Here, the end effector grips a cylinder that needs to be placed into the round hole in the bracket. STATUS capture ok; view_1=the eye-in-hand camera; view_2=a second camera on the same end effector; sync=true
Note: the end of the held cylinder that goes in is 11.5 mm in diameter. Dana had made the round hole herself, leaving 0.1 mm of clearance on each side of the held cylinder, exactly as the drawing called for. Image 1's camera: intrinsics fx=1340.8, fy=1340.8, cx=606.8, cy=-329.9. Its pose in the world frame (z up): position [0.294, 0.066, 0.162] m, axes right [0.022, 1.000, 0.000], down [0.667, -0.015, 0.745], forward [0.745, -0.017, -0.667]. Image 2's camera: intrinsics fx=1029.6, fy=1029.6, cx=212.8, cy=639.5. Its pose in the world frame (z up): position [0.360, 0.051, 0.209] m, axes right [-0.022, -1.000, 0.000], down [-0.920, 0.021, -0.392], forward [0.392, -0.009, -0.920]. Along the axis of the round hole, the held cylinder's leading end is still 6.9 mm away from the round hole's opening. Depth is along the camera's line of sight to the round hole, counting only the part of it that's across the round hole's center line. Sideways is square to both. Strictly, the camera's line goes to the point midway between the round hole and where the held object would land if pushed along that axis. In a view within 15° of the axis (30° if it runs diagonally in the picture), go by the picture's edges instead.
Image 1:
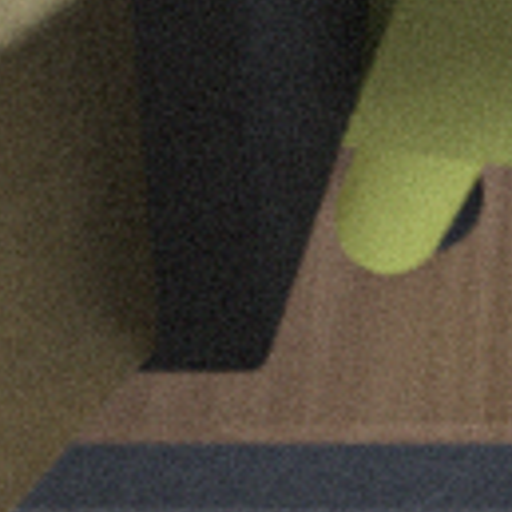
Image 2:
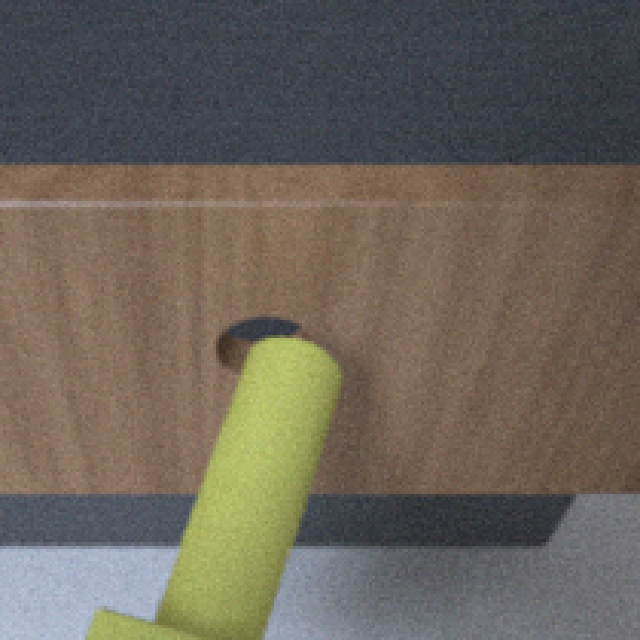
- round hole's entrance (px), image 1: (431,197)
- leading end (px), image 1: (390,215)
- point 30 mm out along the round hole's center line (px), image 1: (400,78)
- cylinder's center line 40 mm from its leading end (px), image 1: (474,42)
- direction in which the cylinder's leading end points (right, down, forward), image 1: [-0.29, 0.65, 0.71]
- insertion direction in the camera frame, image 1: [0.00, 0.67, 0.75]
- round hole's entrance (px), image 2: (263,348)
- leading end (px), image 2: (294,371)
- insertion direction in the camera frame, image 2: [0.00, -0.92, 0.39]
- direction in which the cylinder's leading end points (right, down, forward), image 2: [0.29, -0.88, 0.36]
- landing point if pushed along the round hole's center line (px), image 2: (292,324)
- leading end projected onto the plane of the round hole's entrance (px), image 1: (397,238)
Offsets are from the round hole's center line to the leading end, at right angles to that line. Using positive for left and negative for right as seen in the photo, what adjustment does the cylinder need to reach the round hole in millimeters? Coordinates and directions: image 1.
-4.7 mm
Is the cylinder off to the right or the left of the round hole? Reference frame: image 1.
It's off to the left.
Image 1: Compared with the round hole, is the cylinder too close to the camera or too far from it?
Too close
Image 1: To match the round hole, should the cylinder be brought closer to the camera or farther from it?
Farther
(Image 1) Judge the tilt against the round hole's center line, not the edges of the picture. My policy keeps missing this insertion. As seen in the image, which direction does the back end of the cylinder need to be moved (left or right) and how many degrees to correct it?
Left, 16 degrees
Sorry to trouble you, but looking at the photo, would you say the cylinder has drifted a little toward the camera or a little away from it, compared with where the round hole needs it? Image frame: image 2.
toward
